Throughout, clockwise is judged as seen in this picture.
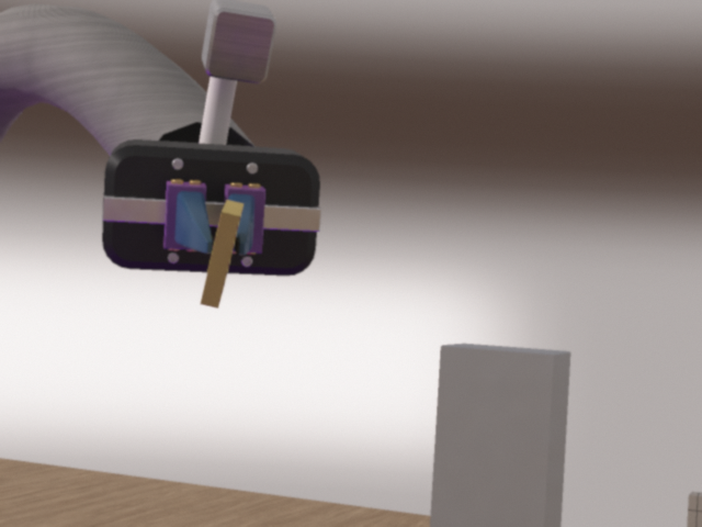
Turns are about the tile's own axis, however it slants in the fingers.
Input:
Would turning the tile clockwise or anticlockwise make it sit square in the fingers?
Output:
anticlockwise
